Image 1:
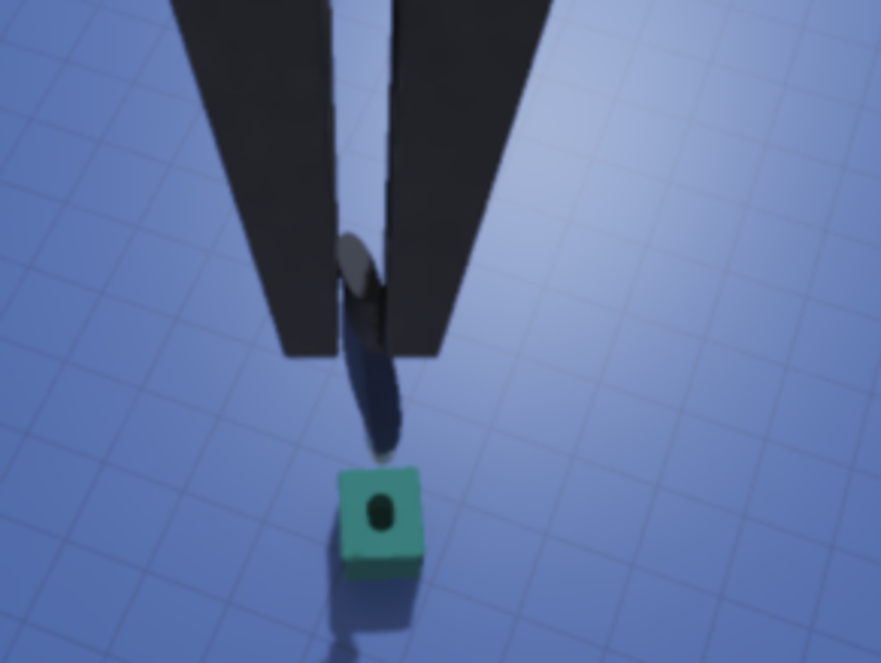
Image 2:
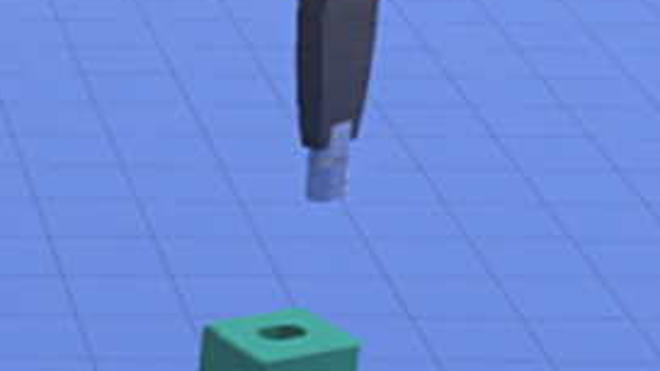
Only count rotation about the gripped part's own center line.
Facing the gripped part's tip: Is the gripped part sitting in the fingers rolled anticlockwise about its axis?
No
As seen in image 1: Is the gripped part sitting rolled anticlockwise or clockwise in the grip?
Anticlockwise
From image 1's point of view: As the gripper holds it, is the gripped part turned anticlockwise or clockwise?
Anticlockwise
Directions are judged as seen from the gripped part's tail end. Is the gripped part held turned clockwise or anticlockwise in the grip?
Anticlockwise
